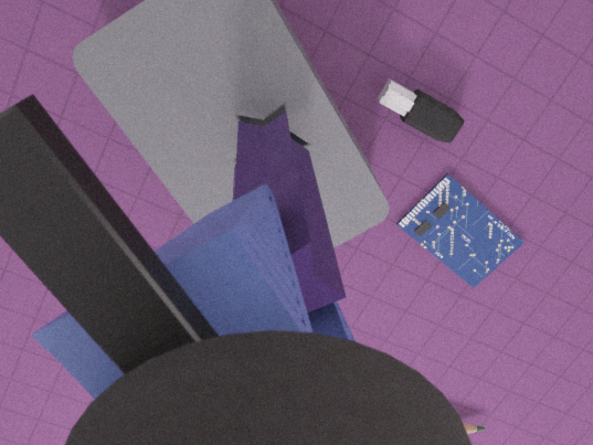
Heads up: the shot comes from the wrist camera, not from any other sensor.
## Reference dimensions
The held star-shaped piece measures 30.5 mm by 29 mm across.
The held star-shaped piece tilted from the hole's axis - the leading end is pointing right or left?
left

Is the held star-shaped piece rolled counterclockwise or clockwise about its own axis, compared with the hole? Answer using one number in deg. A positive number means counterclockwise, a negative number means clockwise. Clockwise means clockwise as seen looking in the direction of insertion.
-2

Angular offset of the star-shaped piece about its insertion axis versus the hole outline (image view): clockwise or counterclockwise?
clockwise

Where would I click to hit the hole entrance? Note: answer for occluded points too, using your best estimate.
(268, 141)

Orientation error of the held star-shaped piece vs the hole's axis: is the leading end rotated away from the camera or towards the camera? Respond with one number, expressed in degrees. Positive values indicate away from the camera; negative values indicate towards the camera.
-3

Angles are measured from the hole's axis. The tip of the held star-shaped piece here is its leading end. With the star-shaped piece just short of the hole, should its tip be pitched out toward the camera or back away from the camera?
Back away from the camera

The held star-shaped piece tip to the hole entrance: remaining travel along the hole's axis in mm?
8.1 mm

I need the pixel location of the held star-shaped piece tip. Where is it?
(269, 146)

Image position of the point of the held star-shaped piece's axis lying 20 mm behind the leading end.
(271, 167)

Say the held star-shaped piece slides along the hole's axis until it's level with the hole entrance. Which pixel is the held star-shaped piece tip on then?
(269, 140)

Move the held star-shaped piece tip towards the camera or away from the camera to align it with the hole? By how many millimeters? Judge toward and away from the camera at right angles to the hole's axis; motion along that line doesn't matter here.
0.1 mm away

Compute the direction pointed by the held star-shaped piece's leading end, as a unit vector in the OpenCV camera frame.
[-0.11, -0.46, 0.88]

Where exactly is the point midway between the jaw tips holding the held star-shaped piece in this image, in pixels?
(271, 251)
